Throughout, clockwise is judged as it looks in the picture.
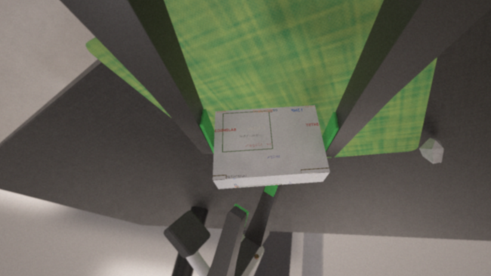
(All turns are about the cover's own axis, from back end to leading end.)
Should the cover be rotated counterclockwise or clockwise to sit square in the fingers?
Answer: clockwise
